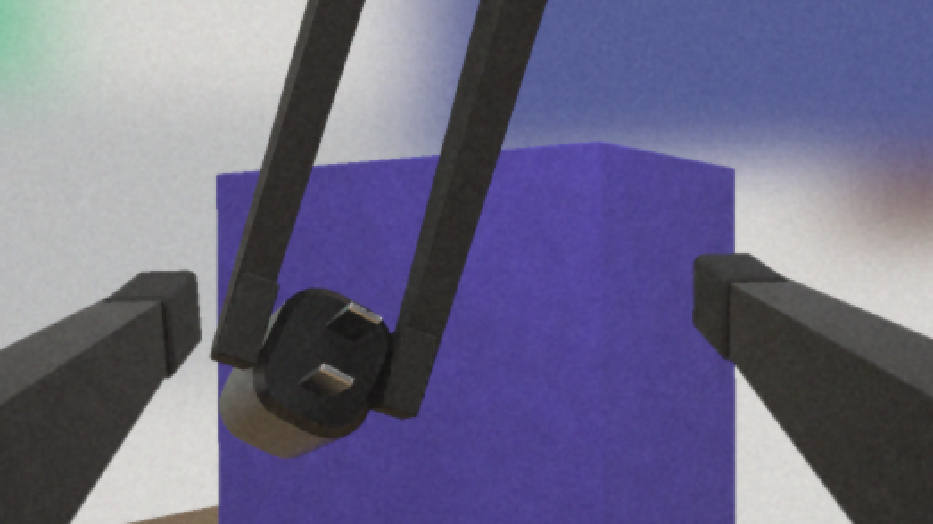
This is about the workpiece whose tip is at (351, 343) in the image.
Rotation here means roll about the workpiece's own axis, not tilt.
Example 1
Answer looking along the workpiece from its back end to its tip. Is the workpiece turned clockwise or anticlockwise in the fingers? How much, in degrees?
9.5 degrees anticlockwise
